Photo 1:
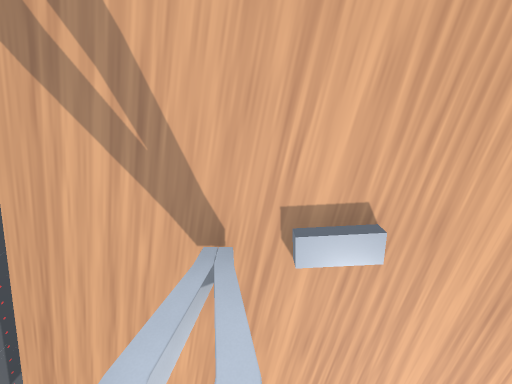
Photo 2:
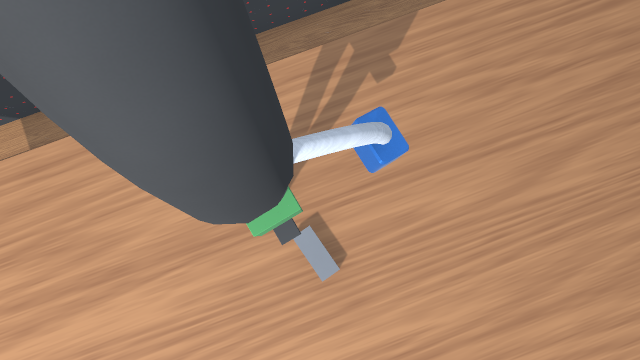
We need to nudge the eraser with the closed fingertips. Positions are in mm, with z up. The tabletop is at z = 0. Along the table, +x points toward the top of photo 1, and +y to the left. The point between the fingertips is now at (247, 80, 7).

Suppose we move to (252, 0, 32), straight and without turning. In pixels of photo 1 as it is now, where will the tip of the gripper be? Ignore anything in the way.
(372, 275)

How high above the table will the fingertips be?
32 mm

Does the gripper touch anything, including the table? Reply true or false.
false
